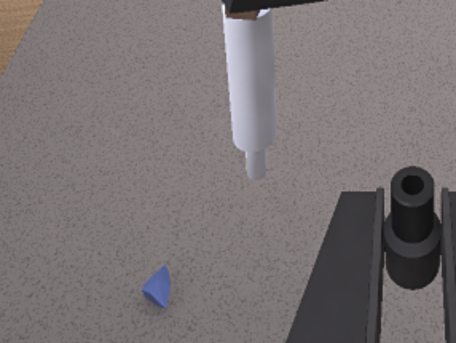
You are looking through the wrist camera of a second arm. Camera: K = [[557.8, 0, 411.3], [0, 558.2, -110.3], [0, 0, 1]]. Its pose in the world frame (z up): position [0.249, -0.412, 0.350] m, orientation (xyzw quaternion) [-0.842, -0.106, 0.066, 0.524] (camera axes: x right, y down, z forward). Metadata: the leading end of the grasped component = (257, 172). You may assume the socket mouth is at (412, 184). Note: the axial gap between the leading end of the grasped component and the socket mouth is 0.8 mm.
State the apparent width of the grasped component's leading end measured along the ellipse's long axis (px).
21
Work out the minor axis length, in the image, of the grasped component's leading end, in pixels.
17
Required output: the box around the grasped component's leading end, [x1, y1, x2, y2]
[247, 163, 267, 180]
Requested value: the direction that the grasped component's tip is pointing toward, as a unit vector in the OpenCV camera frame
[-0.08, 0.90, 0.43]
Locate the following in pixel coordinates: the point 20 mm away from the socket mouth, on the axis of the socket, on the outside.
(412, 107)
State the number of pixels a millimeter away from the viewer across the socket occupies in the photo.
4.8
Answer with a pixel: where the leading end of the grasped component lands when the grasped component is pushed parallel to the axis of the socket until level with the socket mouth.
(257, 174)
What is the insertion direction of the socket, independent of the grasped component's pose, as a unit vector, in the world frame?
[0.00, 0.00, -1.00]
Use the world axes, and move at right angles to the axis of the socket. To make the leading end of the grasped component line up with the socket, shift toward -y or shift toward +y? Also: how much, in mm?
5.5 mm +y
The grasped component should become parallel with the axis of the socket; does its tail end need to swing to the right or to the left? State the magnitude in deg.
5° left
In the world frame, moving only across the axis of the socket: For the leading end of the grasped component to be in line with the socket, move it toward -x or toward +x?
+x
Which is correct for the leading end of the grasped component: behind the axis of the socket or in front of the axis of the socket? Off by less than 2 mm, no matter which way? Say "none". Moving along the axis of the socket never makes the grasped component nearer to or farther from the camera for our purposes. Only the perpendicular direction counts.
behind
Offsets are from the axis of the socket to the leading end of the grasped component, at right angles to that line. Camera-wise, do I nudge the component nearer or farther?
nearer
